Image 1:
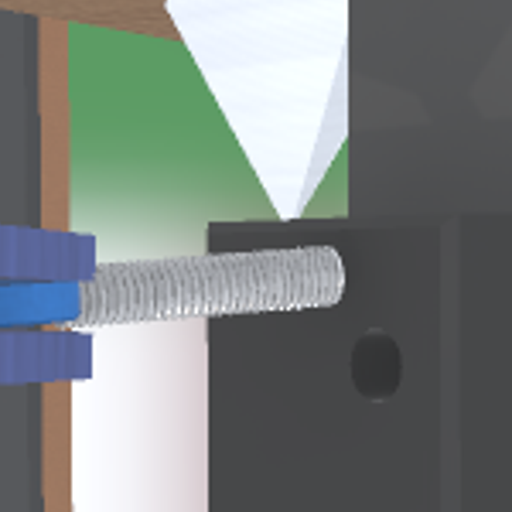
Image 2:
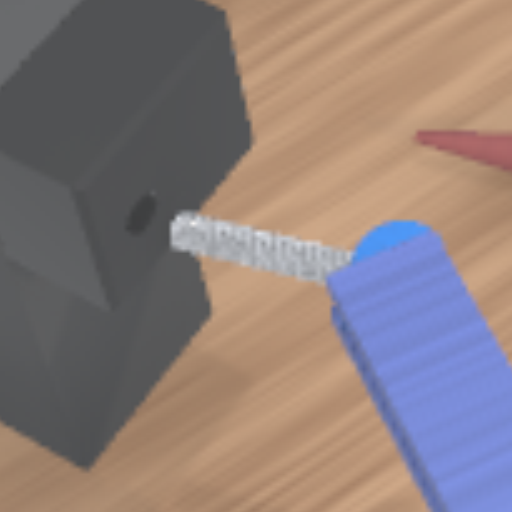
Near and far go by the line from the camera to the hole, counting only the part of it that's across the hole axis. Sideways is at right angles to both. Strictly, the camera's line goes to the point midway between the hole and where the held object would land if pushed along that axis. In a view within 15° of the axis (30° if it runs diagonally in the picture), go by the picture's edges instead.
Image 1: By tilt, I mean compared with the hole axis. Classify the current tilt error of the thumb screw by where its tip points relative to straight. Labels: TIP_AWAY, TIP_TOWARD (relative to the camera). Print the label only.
TIP_TOWARD
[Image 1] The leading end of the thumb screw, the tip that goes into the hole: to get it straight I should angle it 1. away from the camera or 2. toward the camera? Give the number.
1
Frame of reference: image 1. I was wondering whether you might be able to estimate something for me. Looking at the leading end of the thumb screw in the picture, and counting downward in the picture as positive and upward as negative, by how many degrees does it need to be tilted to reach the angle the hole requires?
+3°
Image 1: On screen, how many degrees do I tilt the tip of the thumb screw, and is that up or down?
3°, down
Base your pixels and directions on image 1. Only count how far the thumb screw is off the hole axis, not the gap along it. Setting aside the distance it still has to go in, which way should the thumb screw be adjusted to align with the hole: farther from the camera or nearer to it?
Nearer
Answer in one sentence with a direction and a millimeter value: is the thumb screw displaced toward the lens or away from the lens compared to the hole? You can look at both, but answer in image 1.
It is displaced 4 mm away from the lens.
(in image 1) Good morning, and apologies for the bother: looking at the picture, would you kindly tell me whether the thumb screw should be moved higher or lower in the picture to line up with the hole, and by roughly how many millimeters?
Lower, by 7 mm
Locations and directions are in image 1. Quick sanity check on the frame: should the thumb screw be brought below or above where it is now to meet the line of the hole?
Below
